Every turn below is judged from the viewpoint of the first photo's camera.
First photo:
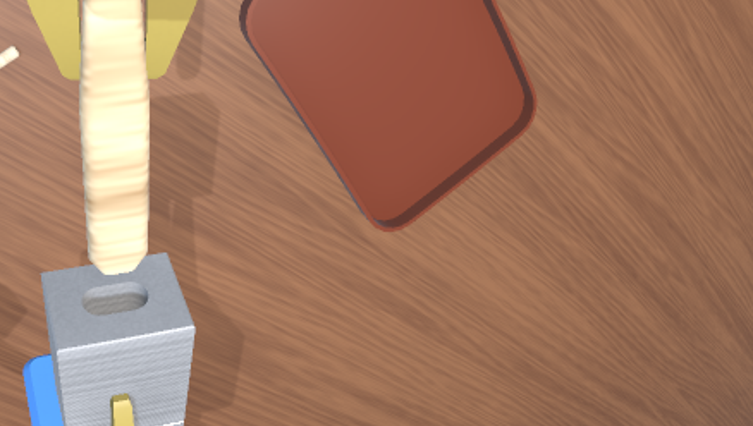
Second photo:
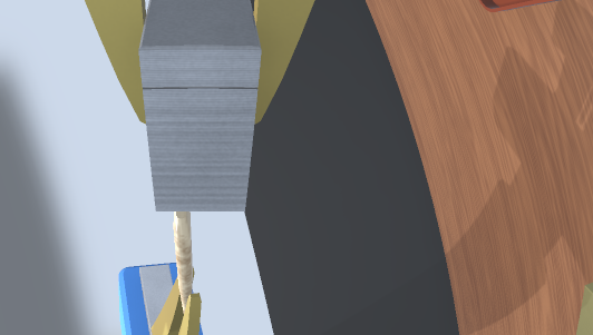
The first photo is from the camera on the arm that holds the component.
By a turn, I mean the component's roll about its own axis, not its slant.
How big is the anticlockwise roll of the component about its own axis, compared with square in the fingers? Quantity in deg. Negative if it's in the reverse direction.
+11.9
